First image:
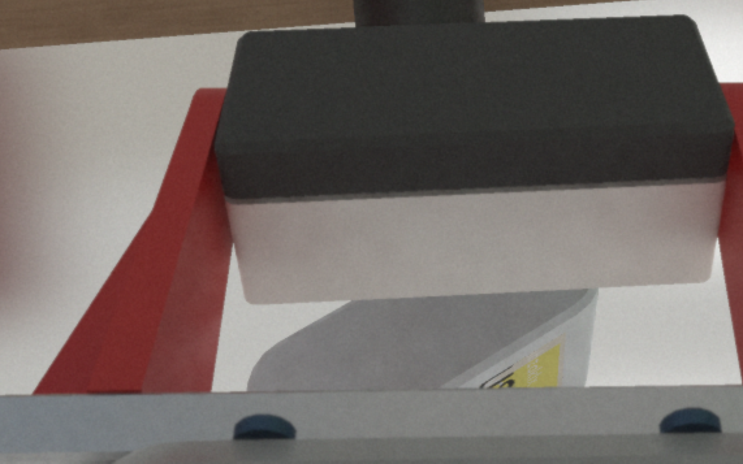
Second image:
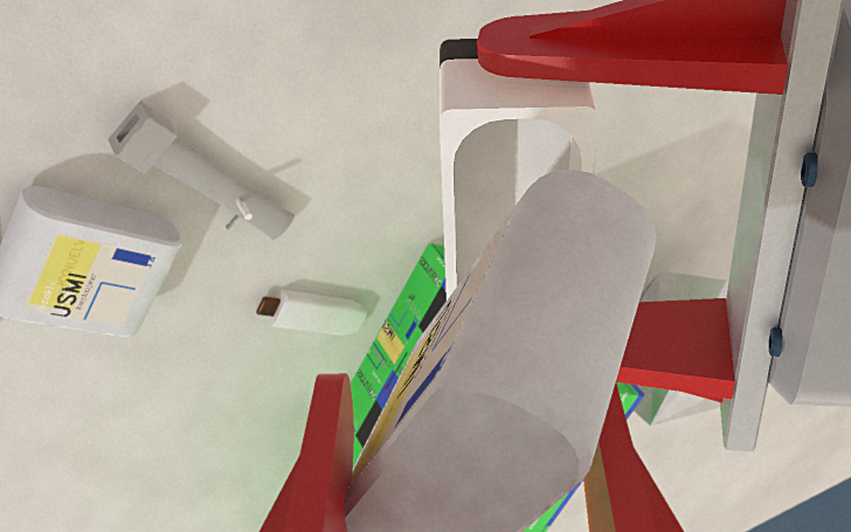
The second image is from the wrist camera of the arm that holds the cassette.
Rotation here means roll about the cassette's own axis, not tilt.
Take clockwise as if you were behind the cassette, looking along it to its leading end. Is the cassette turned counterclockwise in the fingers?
No
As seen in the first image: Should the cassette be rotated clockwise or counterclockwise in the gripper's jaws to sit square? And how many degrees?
Clockwise, 28°
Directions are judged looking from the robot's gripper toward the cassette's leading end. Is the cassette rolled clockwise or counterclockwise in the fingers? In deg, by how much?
Clockwise, 28°
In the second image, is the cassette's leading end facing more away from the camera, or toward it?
Away
